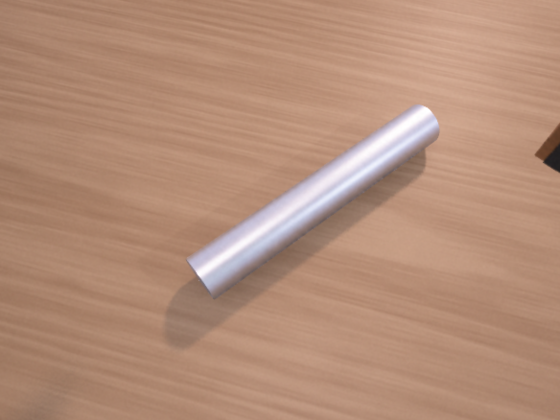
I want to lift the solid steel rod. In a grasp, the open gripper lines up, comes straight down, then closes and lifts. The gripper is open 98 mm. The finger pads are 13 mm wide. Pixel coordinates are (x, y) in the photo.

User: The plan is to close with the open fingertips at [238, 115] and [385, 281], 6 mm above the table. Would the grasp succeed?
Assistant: Yes
